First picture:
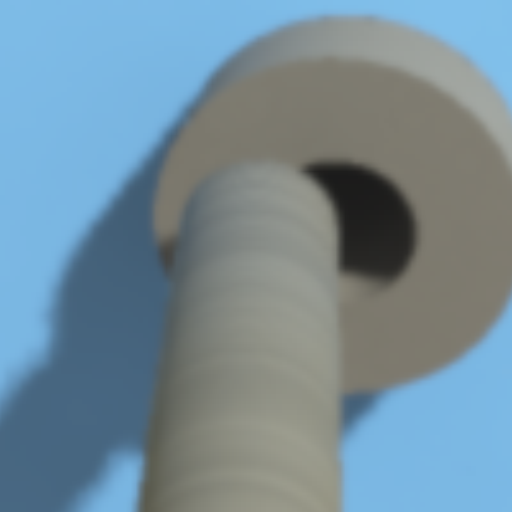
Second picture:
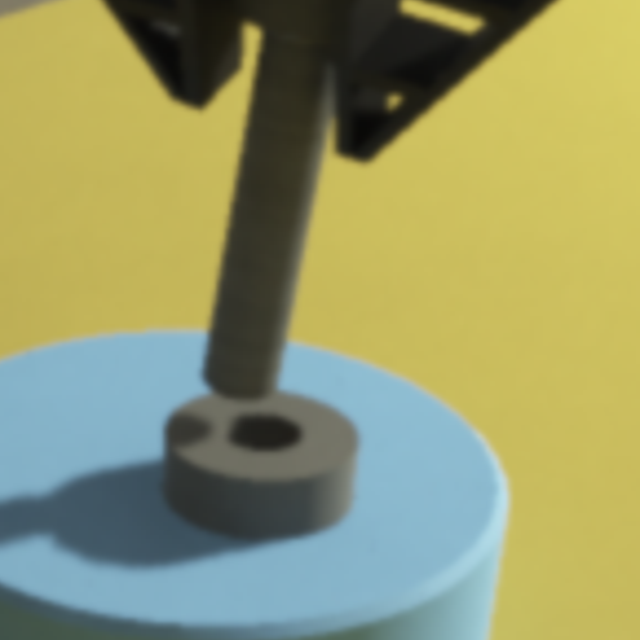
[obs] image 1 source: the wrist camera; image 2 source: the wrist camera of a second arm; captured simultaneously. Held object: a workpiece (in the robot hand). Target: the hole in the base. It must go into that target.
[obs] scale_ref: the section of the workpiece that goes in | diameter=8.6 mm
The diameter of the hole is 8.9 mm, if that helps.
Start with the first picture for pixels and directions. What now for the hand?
Tilt the workpiece's back end 6 degrees left and 2 degrees farther from the camera, pivoting on its tip. Move the workpiece 4 mm right and 1 mm farther from the camera. Then slide it straight in.
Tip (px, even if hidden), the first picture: [258, 229]
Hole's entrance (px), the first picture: [338, 232]
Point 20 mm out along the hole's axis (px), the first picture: [293, 408]
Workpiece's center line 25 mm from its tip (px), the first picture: [242, 471]
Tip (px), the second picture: [238, 383]
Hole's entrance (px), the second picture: [262, 432]
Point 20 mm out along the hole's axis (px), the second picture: [273, 262]
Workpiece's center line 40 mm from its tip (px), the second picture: [303, 39]
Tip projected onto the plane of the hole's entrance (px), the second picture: [237, 416]
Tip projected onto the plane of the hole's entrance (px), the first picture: [268, 199]
